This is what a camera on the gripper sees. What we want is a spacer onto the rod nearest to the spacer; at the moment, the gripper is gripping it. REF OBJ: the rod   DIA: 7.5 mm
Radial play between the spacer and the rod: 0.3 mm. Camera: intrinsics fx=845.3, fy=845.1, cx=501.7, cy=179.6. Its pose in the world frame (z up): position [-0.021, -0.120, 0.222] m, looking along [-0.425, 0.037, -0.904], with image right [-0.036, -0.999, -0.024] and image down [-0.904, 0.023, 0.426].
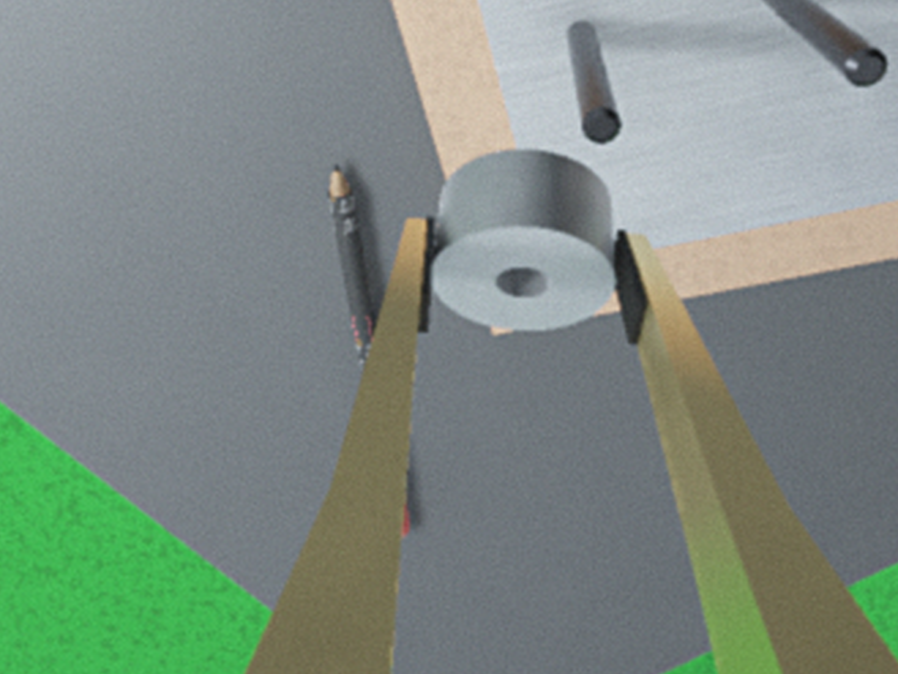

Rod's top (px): (602, 128)
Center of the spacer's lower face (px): (525, 205)
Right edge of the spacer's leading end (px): (611, 201)
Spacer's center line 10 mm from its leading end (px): (523, 256)
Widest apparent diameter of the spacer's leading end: 171 px
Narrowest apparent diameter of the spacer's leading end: 107 px
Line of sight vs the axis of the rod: 22°
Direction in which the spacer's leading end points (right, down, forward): [0.05, -0.76, 0.65]
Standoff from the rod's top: 25 mm
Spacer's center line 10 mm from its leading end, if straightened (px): (526, 235)
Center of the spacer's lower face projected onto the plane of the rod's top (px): (525, 142)

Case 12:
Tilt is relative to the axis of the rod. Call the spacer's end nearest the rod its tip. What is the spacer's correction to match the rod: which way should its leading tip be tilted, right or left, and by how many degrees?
Left, 5 degrees

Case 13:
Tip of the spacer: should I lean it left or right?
Left.

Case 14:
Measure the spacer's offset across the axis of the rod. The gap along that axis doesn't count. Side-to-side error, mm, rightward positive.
-14 mm

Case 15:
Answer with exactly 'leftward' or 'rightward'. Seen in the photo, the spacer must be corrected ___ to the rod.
rightward

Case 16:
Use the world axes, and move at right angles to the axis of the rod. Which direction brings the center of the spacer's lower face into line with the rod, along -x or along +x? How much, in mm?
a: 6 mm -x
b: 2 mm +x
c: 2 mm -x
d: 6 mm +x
b

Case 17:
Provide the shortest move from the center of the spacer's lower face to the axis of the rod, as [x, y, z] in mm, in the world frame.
[2.4, -14.0, 0.0]

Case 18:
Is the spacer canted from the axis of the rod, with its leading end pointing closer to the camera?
Yes

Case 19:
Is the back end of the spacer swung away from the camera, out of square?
Yes

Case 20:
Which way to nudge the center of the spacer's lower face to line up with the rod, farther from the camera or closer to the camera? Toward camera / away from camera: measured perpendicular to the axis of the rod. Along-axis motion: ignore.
Closer

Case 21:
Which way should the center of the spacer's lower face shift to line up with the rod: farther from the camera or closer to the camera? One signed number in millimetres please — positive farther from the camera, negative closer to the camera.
-1

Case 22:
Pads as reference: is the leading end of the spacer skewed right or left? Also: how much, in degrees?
Right, 3°

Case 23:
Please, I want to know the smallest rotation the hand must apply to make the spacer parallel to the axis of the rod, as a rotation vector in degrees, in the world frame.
[3, 24, 0]

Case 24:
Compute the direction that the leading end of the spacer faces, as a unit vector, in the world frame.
[0.41, -0.04, -0.91]
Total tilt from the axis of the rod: 24°
